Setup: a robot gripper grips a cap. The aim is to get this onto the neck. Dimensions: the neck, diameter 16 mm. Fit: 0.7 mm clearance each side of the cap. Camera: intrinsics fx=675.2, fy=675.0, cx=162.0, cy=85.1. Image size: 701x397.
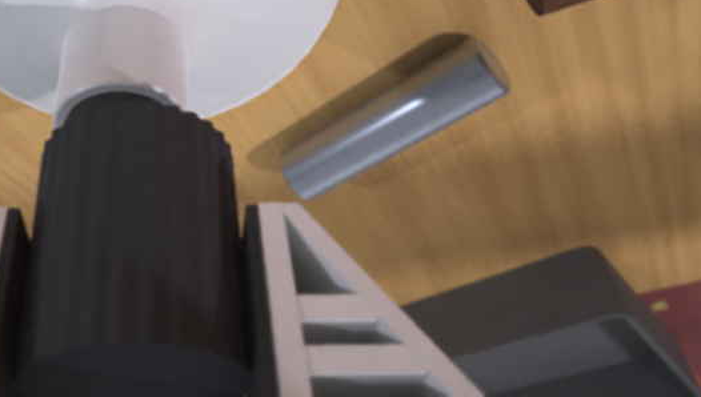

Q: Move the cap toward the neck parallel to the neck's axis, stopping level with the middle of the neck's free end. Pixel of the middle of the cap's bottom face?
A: (138, 127)

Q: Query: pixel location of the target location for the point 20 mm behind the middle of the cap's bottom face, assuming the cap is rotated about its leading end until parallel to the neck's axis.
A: (132, 339)

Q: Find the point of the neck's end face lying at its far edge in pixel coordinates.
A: (120, 170)

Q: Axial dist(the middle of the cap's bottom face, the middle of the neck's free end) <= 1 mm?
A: No

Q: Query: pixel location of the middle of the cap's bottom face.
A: (137, 162)

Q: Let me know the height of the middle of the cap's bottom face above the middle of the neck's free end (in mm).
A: 5 mm

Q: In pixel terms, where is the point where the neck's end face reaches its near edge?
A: (122, 82)

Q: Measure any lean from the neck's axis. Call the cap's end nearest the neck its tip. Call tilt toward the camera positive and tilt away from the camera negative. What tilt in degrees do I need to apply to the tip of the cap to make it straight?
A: -2°

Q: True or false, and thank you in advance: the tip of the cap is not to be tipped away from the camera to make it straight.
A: False

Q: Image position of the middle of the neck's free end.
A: (121, 129)
